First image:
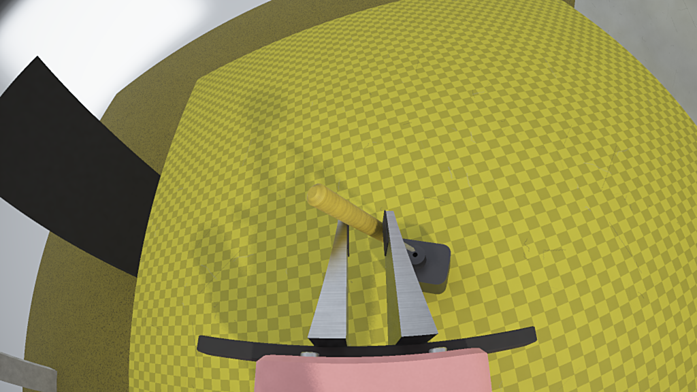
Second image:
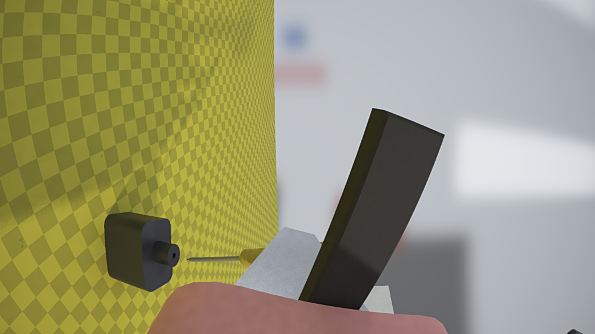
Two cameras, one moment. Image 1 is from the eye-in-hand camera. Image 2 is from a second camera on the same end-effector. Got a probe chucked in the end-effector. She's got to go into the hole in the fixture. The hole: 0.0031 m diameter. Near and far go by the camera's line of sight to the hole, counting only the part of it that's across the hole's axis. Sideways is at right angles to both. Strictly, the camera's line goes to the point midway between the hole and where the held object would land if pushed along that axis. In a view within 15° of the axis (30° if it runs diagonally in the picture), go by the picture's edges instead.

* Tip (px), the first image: (414, 250)
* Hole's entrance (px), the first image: (415, 254)
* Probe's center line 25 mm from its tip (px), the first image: (396, 240)
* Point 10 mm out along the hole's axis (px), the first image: (413, 248)
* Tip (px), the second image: (186, 259)
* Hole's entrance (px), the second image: (174, 255)
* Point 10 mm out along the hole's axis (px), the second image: (190, 259)
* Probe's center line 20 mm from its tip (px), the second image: (219, 259)
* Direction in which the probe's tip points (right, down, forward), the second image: [-0.94, 0.20, 0.27]
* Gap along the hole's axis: 0.008 m
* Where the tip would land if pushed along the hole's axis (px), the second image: (173, 256)
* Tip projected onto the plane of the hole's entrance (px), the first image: (415, 255)
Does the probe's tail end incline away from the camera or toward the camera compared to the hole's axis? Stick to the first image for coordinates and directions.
Toward
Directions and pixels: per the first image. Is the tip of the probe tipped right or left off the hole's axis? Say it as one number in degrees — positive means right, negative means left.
17
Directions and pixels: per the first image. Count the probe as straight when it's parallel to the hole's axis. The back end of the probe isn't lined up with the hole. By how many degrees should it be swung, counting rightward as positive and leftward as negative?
+17°
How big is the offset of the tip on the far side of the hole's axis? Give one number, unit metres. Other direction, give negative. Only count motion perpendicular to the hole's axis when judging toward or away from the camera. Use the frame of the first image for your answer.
-0.001
